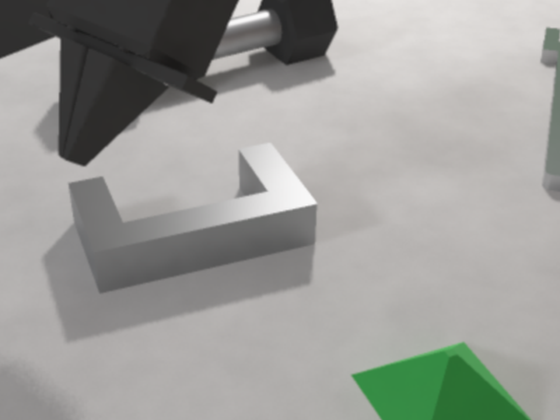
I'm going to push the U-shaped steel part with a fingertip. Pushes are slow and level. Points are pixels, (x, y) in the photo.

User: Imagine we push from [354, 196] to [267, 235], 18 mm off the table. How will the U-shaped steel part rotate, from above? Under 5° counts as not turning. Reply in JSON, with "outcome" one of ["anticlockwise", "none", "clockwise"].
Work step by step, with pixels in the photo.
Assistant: In the photo, it goes mostly left.
The center of mass is at [195, 222]. Projected to the push's height, it's at [194, 212].
The push's line passes below the center of mass.
Pushing left, below the center of mass, turns it clockwise.
Answer: {"outcome": "clockwise"}
